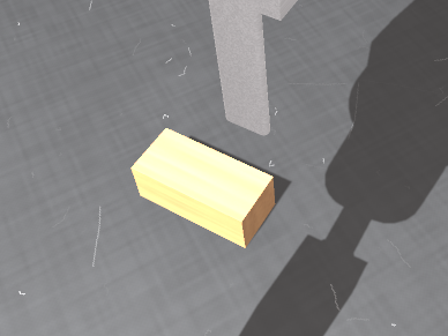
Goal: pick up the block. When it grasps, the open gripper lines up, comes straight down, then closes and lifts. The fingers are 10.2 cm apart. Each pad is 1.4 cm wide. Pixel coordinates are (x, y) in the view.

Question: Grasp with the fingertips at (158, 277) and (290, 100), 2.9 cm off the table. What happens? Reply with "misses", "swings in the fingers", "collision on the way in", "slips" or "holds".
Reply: misses
